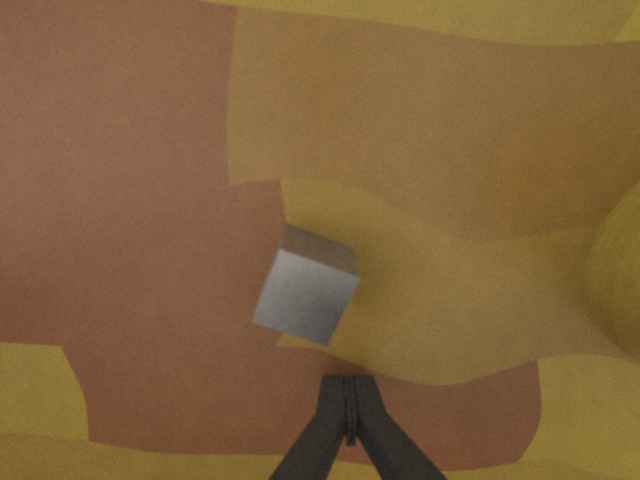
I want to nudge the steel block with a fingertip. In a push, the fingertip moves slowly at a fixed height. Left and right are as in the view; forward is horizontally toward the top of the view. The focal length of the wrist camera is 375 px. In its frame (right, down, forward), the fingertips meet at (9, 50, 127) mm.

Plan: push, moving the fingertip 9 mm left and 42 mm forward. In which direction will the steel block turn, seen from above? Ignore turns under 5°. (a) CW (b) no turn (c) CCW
c

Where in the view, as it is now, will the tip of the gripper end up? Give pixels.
(322, 276)

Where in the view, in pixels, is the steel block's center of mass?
(306, 282)
